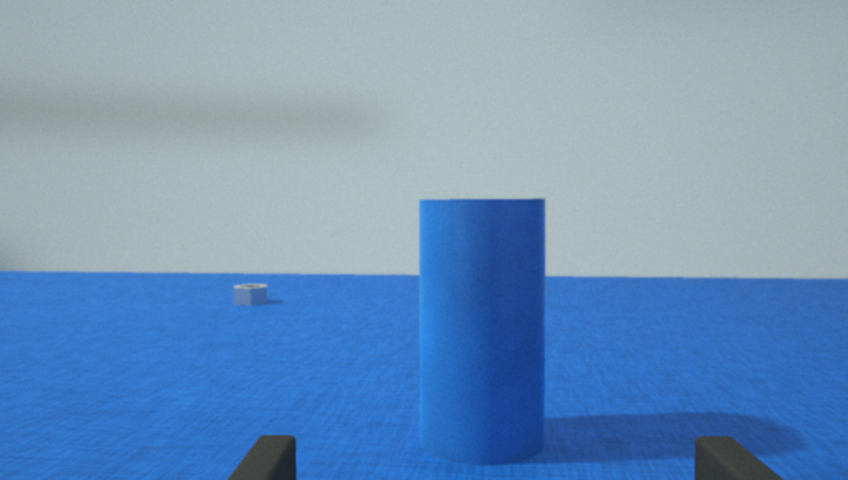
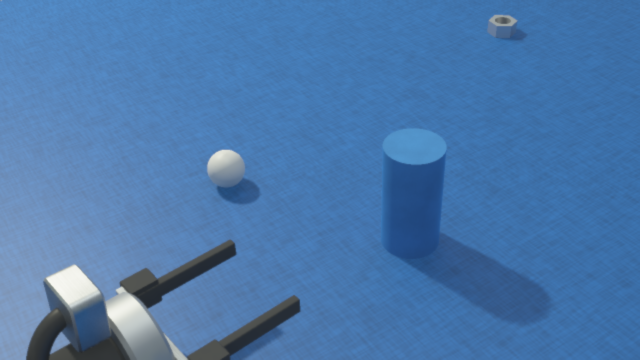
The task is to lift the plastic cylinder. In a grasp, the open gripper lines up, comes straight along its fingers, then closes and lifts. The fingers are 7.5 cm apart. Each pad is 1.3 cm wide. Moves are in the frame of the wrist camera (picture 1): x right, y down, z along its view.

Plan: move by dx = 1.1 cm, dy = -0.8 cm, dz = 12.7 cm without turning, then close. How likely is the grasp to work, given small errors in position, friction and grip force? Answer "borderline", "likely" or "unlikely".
unlikely

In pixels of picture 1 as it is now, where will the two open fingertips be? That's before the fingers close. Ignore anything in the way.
(389, 333) and (586, 333)

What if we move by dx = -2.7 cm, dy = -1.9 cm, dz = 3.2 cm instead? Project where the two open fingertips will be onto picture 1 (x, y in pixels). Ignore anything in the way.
(207, 341) and (522, 341)
